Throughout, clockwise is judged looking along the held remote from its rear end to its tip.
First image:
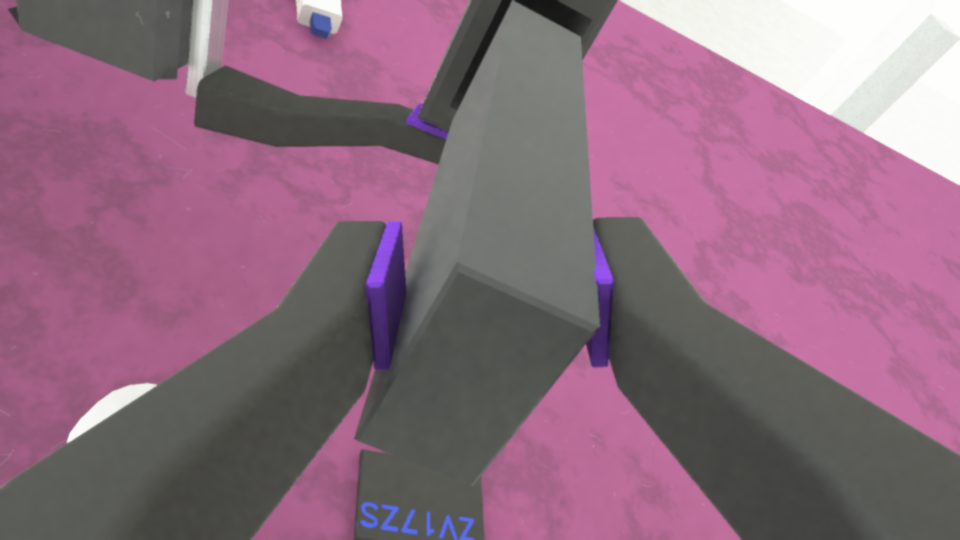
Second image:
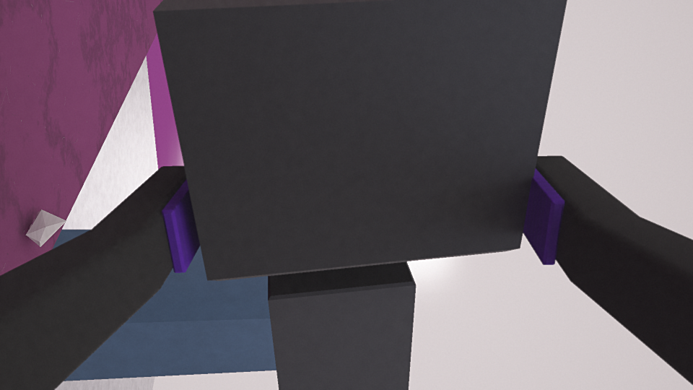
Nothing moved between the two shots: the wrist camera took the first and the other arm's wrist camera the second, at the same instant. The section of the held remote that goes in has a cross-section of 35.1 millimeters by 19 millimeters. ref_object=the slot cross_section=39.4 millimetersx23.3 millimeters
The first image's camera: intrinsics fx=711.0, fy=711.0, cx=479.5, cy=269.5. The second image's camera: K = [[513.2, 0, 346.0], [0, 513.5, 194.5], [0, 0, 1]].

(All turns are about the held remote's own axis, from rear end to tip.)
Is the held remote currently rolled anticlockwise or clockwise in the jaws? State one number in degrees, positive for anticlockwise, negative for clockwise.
-27
